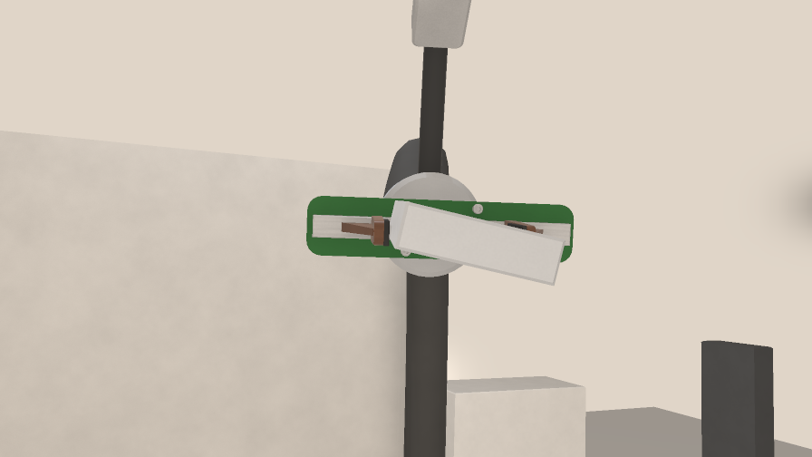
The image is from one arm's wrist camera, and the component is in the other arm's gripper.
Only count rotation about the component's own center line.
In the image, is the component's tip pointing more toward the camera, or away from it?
toward

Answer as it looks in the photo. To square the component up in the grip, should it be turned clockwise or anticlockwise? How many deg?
11° anticlockwise

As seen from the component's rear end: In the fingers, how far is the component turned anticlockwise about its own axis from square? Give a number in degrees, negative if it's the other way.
11
